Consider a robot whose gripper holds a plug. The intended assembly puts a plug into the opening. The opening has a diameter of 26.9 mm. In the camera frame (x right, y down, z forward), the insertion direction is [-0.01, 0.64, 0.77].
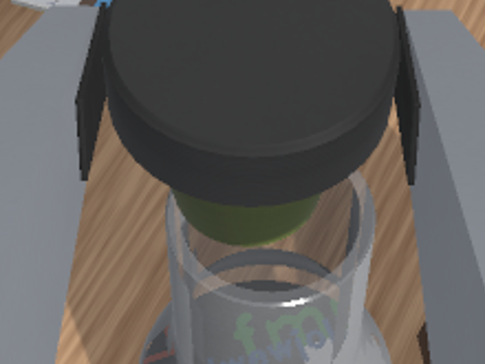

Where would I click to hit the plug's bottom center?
(246, 183)
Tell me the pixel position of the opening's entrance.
(270, 211)
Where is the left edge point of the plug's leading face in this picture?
(173, 181)
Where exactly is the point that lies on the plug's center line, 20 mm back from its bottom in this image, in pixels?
(249, 96)
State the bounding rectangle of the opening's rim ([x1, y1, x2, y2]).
[180, 138, 360, 291]
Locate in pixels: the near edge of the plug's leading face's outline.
(245, 246)
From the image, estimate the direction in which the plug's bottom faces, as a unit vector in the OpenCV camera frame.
[-0.03, 0.64, 0.77]
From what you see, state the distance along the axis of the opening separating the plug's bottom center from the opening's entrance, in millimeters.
10.7
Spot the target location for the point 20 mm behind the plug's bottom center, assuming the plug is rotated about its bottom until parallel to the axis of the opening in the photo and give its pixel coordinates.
(247, 96)
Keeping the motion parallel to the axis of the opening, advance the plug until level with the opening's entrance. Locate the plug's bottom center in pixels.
(246, 224)
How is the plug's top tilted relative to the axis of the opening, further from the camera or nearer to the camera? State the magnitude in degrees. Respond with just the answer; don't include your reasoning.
0 degrees
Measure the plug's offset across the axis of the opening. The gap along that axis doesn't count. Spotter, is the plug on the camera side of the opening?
Yes
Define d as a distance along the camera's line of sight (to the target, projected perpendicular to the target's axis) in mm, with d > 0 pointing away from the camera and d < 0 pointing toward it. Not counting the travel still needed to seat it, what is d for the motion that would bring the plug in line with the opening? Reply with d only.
2.2
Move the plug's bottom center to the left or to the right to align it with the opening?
right
